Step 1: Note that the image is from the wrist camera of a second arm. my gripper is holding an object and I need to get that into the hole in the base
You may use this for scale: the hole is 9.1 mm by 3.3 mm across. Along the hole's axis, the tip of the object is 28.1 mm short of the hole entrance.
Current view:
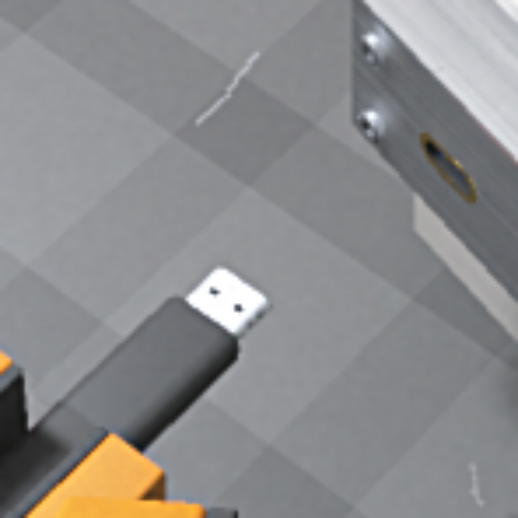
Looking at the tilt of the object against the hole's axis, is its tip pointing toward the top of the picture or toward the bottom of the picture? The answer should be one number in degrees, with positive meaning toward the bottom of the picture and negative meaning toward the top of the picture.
-12

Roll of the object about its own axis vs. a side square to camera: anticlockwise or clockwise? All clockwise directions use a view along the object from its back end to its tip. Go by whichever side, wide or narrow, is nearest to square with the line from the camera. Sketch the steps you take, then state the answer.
Across its tip, its midline runs from [218, 270] to [271, 306]
Square to the camera, that would run from [220, 263] to [269, 314]
So it's rolled about 25° anticlockwise
Answer: anticlockwise

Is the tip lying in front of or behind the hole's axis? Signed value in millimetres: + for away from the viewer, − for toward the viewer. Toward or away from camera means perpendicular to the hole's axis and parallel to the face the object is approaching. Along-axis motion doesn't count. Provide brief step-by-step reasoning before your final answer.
Tip at [244, 288], hole at [448, 168]
Gap along the axis ≈ 28.1 mm
Pushed straight in, it lands at [437, 174]
Its miss has a component of 12.8 px away from the viewer
Scale that way ≈ 3.17 px/mm
Offset = 12.8 / 3.17 = 4.0 mm
Answer: 4.0

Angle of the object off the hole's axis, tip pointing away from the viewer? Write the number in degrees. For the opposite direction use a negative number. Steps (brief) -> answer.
If it were straight, the object would be seen about 73° from end-on
It's seen about 63° from end-on
Its back end leans 73 - 63 = 10° toward the viewer, so its tip points away from the viewer
Answer: 10

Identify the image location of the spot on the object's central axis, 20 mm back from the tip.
[130, 399]

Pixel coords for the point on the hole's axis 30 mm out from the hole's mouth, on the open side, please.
[241, 291]

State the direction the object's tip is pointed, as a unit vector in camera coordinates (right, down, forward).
[0.62, -0.56, 0.55]

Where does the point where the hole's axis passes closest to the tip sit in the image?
[254, 283]

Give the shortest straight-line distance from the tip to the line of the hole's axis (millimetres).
4.1 mm
